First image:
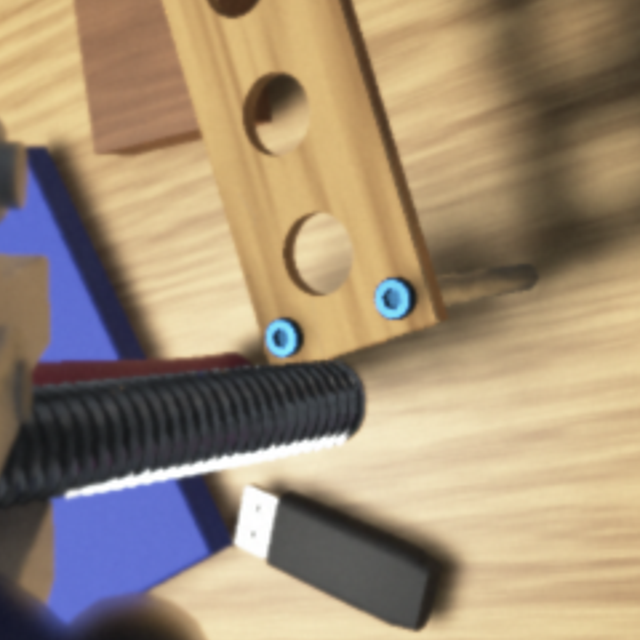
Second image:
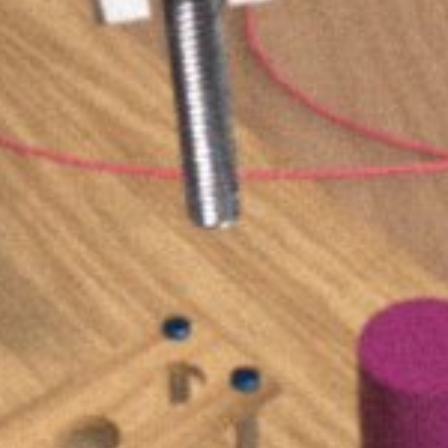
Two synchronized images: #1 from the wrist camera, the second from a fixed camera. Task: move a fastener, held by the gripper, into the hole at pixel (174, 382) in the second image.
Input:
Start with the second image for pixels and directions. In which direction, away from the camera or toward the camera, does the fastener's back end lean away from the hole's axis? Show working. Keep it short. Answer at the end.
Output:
If it were straight, the fastener would be seen about 50° from end-on
It's seen about 47° from end-on
Its back end leans 50 - 47 = 3° toward the camera, so its leading end points away from the camera
Final answer: toward

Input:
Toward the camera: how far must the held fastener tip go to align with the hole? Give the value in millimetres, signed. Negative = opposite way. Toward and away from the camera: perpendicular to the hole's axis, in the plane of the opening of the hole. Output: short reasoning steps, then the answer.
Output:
The second image: leading end at (214, 212), hole at (174, 382)
The first image: leading end at (333, 401), hole at (317, 254)
Let g be the gap along the axis, d the offset away from the second image's camera, and s the offset to the right in the second image
s ≈ 10.2 mm
In the second image it looks 35.9 mm out along the axis: 0.72 g + 0.69 d - 0.01 s = 35.9
In the first image it looks -0.4 mm out along the axis: 0.55 g - 0.75 d + 0.37 s = -0.4
Solving: g = 26.2 mm, d = 24.8 mm
Final answer: 24.8

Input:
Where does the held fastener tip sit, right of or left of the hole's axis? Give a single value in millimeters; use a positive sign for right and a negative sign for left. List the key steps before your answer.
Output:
Leading end at (214, 212), hole at (174, 382)
Gap along the axis ≈ 26.1 mm
Pushed straight in, it lands at (217, 302)
Its miss has a component of 47.0 px right
Scale that way ≈ 4.6 px/mm
Offset = 47.0 / 4.6 = 10.2 mm
Final answer: 10.2

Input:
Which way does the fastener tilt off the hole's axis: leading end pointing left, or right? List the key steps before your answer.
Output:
Leading end at (214, 212)
50 mm back along its center line: (194, 32)
If it were straight, that would be at (206, 23)
The difference has a component of 12.5 px left
At about 4.94 px/mm, that's 12.5 / 4.94 = 2.5 mm
Its back end leans asin(2.5 / 50) = 3° that way, so its leading end points right
Final answer: right

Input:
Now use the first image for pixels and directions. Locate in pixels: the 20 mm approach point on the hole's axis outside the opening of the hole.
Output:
(242, 261)

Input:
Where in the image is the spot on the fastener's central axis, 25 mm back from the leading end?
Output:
(214, 418)

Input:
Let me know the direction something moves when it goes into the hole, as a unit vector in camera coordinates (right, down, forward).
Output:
[0.60, -0.13, 0.79]

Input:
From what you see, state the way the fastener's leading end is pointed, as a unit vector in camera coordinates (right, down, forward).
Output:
[0.63, -0.06, 0.77]

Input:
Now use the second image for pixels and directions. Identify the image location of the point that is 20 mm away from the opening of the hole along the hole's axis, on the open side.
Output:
(170, 312)

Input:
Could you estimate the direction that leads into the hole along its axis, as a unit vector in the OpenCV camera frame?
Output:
[0.02, 0.77, 0.63]

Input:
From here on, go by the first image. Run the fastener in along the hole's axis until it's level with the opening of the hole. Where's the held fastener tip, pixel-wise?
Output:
(425, 376)
